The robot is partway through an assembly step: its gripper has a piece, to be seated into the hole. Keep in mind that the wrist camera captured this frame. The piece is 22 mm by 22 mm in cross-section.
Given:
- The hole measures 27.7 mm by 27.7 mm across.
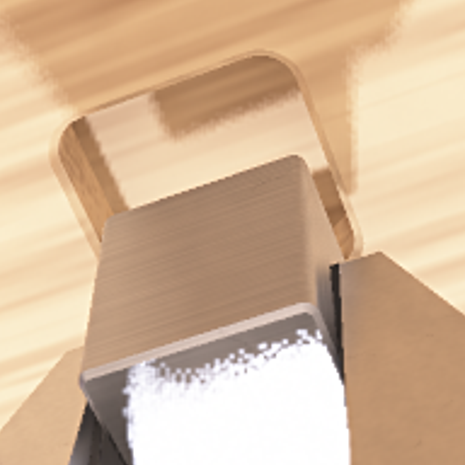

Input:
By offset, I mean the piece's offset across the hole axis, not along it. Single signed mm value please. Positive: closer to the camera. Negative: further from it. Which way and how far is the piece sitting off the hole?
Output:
-2.3
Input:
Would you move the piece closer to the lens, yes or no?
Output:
Yes
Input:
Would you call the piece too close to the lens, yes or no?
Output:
No
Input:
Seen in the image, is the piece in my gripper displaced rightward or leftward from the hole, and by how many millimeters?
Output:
Rightward, 3.4 mm
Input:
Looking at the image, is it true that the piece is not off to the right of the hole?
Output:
No
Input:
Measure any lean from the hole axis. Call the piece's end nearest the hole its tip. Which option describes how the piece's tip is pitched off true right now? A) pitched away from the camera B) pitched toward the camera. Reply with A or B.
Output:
B
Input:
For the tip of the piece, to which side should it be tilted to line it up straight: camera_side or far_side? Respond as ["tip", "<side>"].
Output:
["tip", "far_side"]
